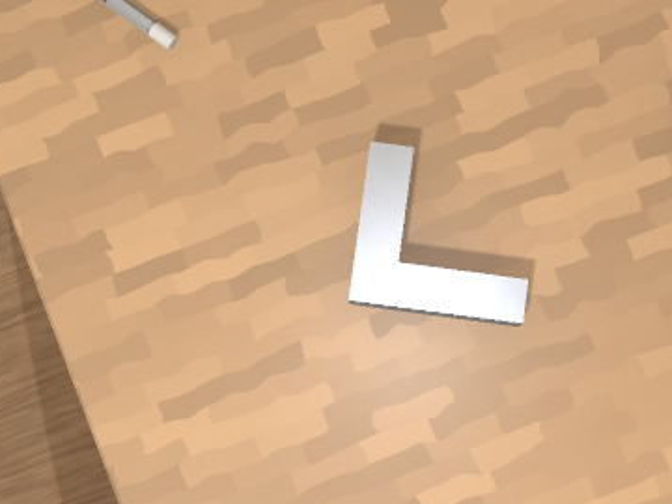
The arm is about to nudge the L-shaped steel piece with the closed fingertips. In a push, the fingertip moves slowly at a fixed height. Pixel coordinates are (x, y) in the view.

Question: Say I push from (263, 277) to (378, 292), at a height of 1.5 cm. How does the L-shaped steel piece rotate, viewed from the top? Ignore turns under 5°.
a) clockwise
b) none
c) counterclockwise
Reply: c
